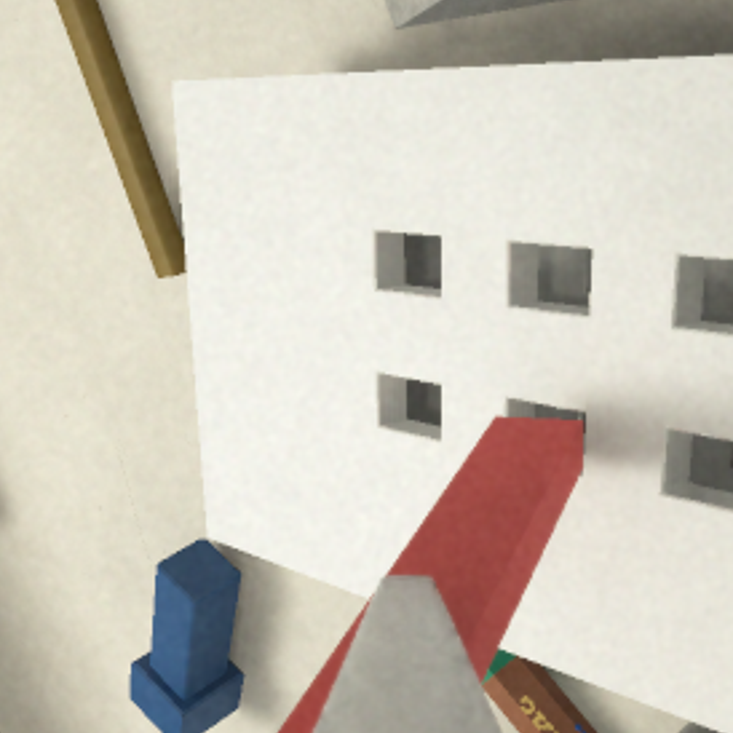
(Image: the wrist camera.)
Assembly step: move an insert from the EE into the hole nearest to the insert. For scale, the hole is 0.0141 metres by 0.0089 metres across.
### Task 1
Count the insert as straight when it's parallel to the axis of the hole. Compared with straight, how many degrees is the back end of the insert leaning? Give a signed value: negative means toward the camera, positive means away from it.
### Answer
-21°
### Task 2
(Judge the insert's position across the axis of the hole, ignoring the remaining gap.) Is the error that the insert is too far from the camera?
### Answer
No
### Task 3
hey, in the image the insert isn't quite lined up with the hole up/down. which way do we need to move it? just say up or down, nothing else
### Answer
up
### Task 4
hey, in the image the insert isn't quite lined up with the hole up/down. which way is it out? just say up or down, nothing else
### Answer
down
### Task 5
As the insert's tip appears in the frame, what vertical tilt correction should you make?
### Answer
Tip tilted down
